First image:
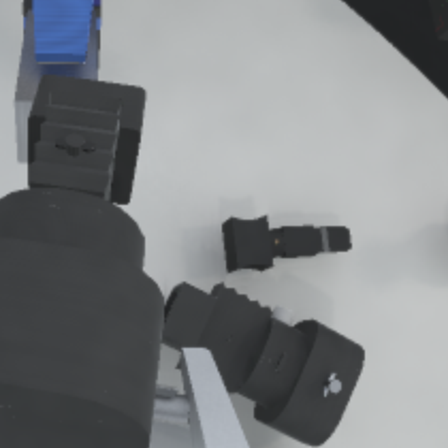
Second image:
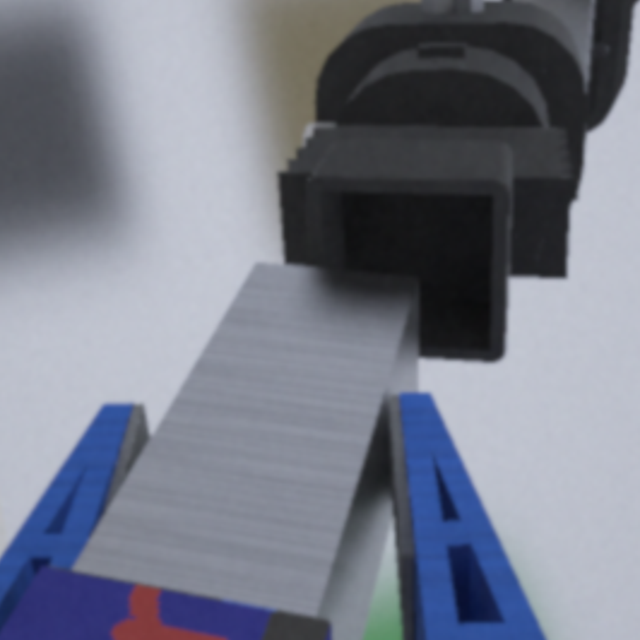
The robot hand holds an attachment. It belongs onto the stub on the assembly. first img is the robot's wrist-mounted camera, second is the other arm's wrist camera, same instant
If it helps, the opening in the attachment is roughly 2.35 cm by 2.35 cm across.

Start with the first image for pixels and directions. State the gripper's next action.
Tilt the attachment's back end 7° to the right and 3° nearer to the camera, pivoting on its leading end. Move the attachment 0.0094 m to the left and 0.0091 m further from the camera. Then push it straight on.
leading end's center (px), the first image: x=90, y=118
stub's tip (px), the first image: x=56, y=134
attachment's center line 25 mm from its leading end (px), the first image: x=76, y=183
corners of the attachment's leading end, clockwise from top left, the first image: x=40, y=72, x=147, y=87, x=135, y=162, x=40, y=148
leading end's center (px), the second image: x=406, y=272
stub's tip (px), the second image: x=339, y=337
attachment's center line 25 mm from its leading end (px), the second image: x=425, y=207
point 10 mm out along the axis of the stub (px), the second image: x=354, y=298
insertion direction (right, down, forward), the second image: [-0.25, 0.48, -0.84]
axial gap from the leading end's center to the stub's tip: 0.0040 m
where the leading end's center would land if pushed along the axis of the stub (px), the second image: x=401, y=288
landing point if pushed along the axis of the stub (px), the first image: x=90, y=110

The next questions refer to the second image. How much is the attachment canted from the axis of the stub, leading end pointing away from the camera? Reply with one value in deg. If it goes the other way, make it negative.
-8

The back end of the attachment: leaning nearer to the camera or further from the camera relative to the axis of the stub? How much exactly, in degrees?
8° further

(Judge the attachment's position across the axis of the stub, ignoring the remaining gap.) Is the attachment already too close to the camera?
Yes

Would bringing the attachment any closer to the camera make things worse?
Yes
